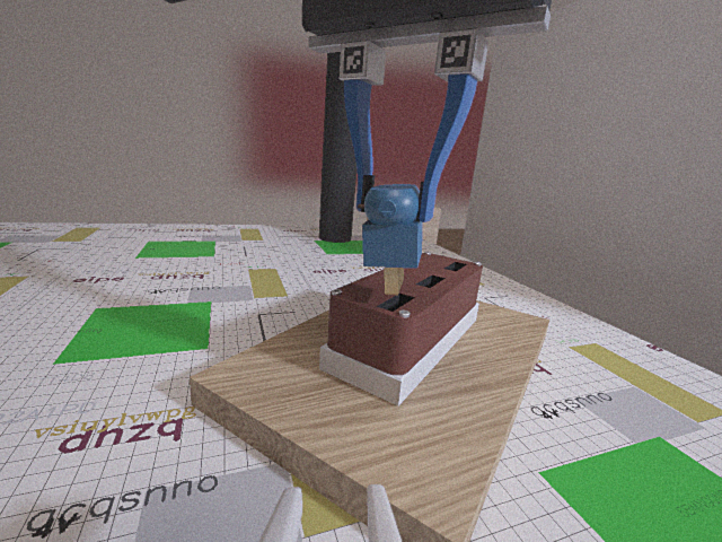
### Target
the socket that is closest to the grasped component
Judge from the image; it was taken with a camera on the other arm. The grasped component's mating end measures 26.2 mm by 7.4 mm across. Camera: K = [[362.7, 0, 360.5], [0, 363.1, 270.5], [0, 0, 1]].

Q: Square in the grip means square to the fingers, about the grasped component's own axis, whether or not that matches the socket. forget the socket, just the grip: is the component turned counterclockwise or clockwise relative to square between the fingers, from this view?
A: counterclockwise
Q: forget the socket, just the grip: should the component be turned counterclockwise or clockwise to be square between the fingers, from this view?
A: clockwise
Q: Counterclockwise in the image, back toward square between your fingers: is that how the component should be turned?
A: No
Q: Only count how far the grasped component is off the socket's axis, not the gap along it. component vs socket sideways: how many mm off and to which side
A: 2.1 mm, left
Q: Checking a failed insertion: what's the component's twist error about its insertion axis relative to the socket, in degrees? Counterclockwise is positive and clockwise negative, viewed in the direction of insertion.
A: 20.0°
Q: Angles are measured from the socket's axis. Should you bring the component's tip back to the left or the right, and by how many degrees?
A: The left, 6.5°
